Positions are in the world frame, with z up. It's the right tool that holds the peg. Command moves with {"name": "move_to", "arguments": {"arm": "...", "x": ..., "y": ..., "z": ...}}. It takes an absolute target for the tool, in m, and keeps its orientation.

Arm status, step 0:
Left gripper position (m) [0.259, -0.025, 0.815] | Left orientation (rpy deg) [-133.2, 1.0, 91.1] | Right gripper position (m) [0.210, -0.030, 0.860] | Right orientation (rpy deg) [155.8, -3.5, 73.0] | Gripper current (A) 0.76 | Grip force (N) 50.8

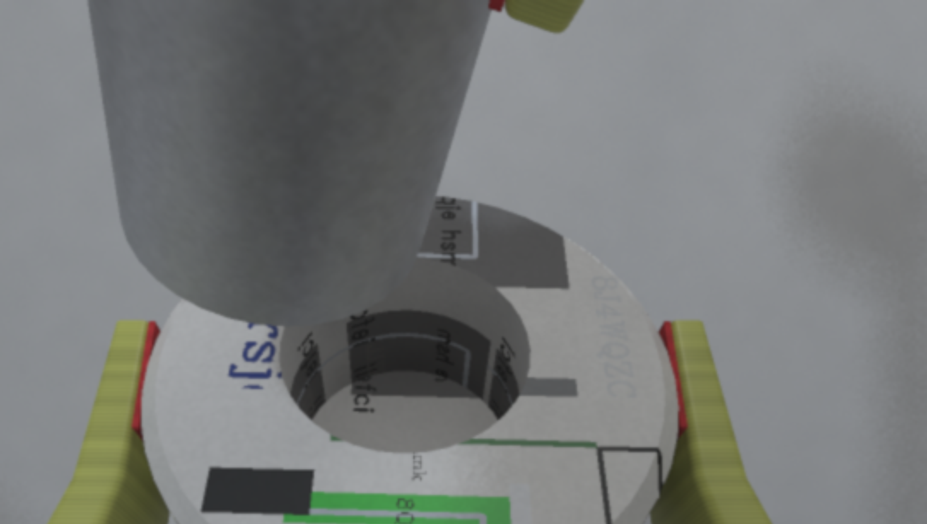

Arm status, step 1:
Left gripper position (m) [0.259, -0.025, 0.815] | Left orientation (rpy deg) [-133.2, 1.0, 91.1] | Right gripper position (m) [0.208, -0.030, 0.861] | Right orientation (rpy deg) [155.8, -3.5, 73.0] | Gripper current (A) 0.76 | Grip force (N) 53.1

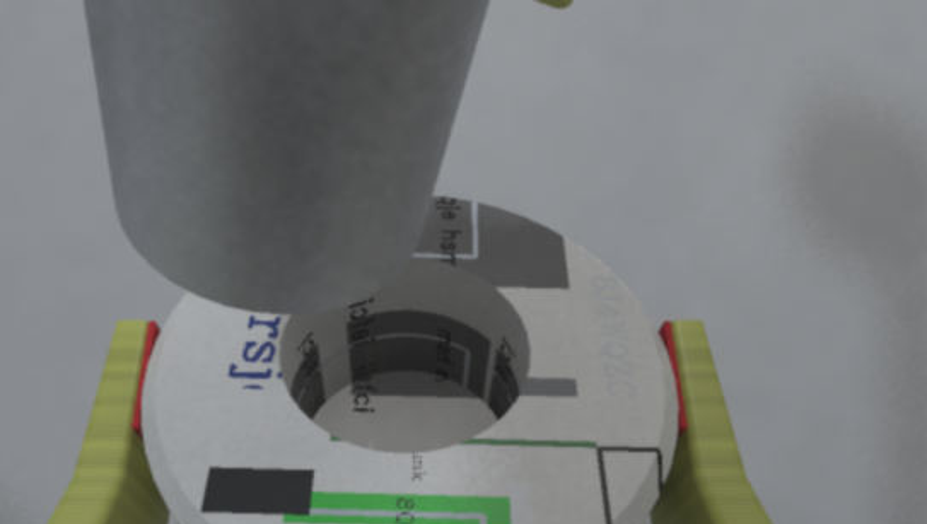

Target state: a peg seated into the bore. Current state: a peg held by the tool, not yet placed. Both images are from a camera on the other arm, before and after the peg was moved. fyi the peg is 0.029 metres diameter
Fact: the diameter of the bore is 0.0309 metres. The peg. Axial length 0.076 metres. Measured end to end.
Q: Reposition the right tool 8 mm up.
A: {"name": "move_to", "arguments": {"arm": "right", "x": 0.208, "y": -0.030, "z": 0.869}}

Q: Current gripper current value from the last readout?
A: 0.76 A
